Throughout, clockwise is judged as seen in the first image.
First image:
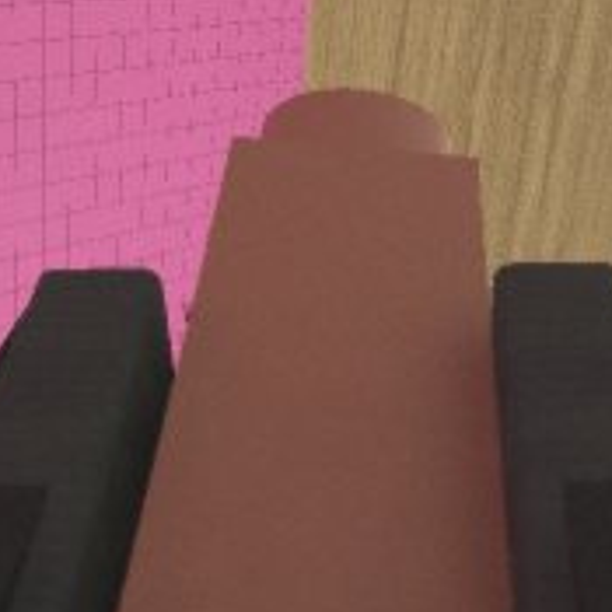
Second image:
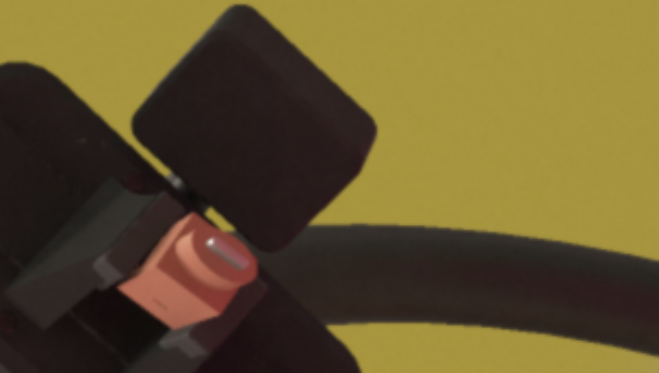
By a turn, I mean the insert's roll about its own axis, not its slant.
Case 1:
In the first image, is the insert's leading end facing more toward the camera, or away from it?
Away
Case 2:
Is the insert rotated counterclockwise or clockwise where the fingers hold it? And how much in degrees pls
6.3° clockwise
